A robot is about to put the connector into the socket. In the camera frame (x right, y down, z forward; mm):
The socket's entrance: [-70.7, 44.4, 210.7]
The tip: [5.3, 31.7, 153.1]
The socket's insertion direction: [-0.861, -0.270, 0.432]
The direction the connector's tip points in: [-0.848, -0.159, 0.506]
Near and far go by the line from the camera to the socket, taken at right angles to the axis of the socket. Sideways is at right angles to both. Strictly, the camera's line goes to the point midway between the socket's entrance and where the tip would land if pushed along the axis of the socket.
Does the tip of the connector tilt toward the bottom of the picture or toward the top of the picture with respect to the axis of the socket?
down
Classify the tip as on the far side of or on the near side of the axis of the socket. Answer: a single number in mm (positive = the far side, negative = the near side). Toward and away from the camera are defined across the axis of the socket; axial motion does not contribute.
-31.3
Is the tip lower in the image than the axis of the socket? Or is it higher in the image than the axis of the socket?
higher
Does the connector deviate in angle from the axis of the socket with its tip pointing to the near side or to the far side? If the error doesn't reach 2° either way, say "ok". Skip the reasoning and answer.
far side
